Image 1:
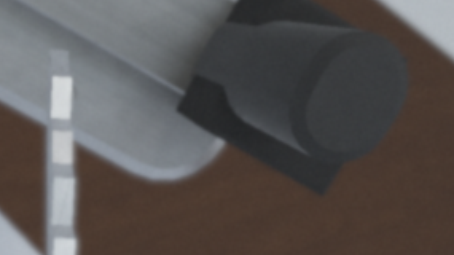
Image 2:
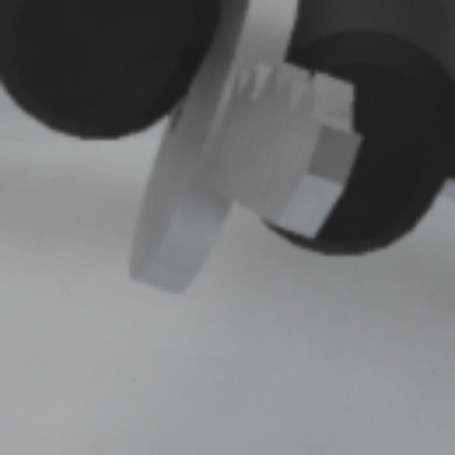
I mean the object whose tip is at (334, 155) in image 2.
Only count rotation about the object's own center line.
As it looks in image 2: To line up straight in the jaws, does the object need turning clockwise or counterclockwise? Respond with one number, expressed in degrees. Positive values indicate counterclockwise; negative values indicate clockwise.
-6
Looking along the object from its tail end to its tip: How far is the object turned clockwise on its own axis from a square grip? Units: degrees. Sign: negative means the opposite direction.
6
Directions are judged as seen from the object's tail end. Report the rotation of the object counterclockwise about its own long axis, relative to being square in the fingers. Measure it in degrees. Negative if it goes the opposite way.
-6
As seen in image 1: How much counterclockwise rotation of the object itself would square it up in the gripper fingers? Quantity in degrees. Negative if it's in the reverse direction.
6
